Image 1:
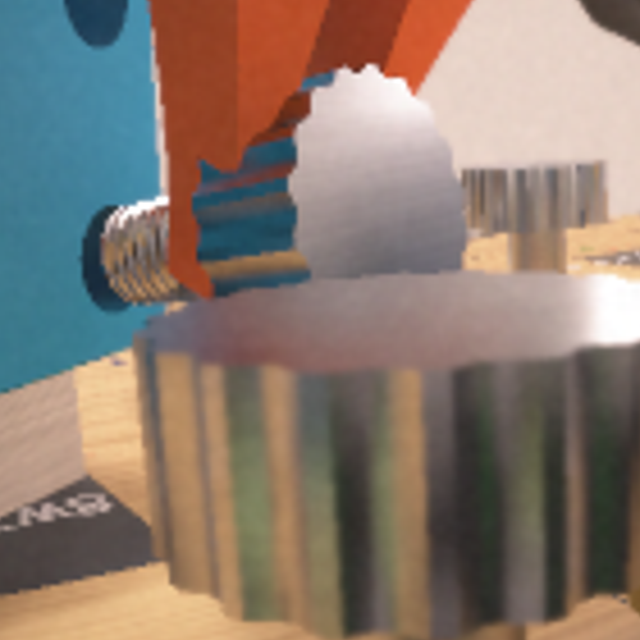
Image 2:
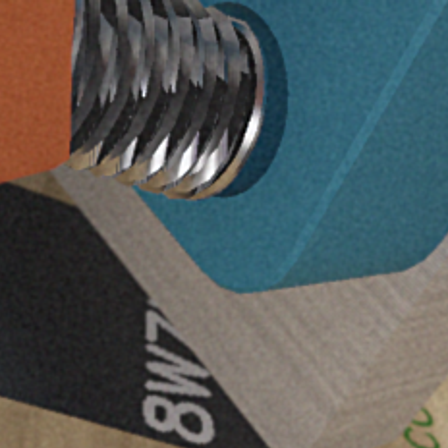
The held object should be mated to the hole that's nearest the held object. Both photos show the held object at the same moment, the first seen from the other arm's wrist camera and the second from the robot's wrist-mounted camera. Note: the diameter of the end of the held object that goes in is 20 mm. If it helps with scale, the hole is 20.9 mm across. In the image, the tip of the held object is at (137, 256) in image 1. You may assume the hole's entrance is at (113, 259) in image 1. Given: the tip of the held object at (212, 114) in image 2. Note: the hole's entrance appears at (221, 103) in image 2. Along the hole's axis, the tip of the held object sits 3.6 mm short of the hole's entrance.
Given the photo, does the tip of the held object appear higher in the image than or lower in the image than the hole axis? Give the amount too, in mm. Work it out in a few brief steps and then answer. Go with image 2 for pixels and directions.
Tip at (212, 114), hole at (221, 103)
Gap along the axis ≈ 3.6 mm
Pushed straight in, it lands at (236, 115)
Its miss has a component of 11.4 px toward the bottom of the picture
Scale that way ≈ 9.38 px/mm
Offset = 11.4 / 9.38 = 1.2 mm
So: 1.2 mm lower
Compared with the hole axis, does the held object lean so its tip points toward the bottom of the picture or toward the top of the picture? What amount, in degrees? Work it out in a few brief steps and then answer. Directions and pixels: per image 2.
Tip at (212, 114)
10 mm back along its center line: (139, 88)
If it were straight, that would be at (143, 112)
The difference has a component of 24.3 px toward the top of the picture
At about 10.28 px/mm, that's 24.3 / 10.28 = 2.4 mm
Its tail end leans asin(2.4 / 10) = 14° that way, so its tip points toward the bottom of the picture
So: 14° down
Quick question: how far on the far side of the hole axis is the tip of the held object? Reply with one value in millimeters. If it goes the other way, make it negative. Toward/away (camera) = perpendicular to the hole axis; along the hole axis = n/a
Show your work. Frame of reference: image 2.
Image 2: tip at (212, 114), hole at (221, 103)
Image 1: tip at (137, 256), hole at (113, 259)
Let g be the gap along the axis, d the offset away from image 2's camera, and s the offset downward in image 2
s ≈ 1.2 mm
In image 2 it looks 0.9 mm out along the axis: 0.72 g + 0.69 d = 0.9
In image 1 it looks 4.5 mm out along the axis: 0.81 g - 0.45 d + 0.38 s = 4.5
Solving: g = 3.6 mm, d = -2.5 mm
So: -2.5
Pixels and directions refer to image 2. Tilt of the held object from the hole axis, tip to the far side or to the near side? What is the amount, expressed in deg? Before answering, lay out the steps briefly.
If it were straight, the held object would be seen about 47° from end-on
It's seen about 54° from end-on
Its tail end leans 54 - 47 = 7° to the far side, so its tip points to the near side
So: 7° to the near side
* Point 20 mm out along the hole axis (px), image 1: (202, 259)
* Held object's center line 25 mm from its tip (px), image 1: (230, 240)
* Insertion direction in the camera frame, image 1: [-0.90, 0.02, 0.43]
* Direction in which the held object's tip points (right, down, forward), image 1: [-0.77, 0.13, 0.62]
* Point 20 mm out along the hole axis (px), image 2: (79, 97)
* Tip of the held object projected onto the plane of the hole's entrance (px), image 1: (121, 256)
